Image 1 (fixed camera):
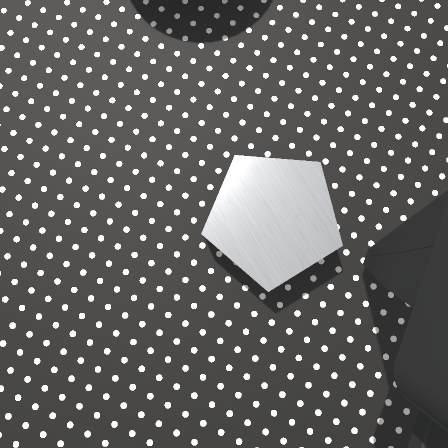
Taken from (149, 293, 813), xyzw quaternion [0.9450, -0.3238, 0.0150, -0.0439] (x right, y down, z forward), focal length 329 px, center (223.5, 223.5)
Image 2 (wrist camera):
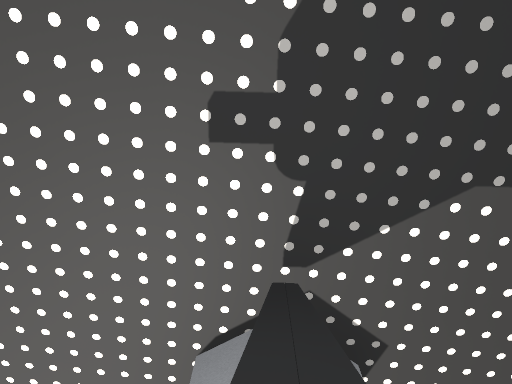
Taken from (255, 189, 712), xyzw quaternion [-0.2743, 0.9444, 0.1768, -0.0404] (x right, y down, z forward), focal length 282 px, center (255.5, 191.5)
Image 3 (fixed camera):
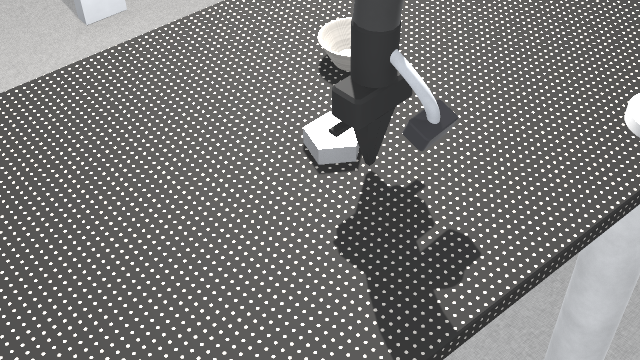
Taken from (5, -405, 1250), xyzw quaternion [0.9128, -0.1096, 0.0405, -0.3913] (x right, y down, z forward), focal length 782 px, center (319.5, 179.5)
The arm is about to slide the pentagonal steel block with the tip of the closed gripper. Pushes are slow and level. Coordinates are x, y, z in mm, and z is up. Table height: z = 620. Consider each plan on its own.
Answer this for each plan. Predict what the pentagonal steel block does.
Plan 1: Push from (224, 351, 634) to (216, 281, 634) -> It slides, and turns clockwise by about 30° (seen from above).
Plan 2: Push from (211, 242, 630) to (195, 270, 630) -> It slides along with almost no turn.
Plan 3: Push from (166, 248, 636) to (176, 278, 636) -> It slides along with almost no turn.
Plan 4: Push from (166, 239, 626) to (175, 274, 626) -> It slides along with almost no turn.
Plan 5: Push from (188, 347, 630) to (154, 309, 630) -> It slides, and turns counterclockwise by about 10° (seen from above).
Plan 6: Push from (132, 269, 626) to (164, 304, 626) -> It slides, and turns clockwise by about 25° (seen from above).
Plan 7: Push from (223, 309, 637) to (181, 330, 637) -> It slides, and turns counterclockwise by about 10° (seen from above).
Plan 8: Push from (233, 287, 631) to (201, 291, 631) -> It slides along with almost no turn.
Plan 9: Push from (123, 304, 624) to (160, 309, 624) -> It slides, and turns clockwise by about 20° (seen from above).
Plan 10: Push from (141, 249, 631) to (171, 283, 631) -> It slides along with almost no turn.
